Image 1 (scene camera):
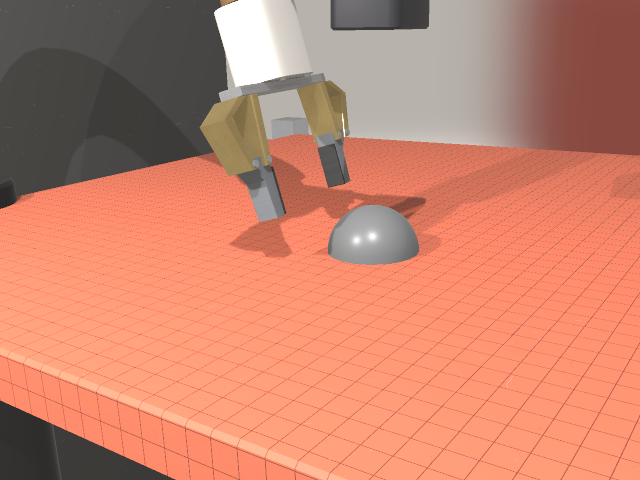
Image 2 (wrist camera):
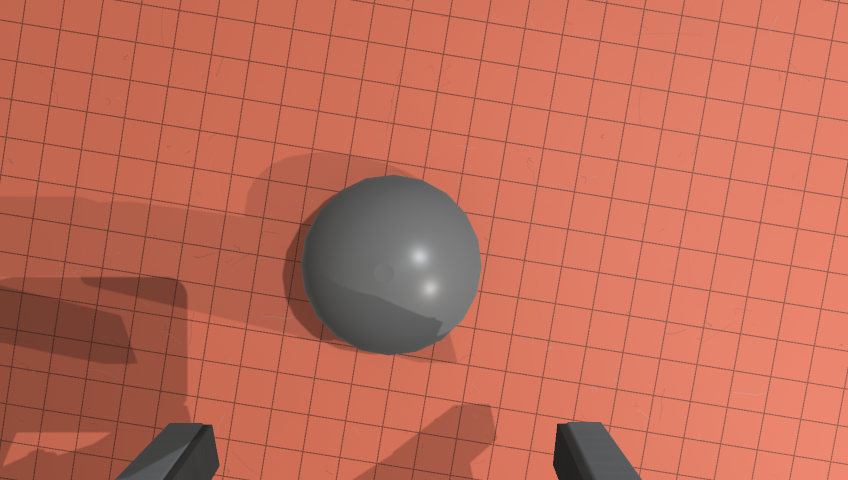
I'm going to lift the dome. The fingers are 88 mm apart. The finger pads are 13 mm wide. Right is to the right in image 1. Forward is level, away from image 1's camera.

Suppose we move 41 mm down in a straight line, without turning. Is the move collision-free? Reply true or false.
false
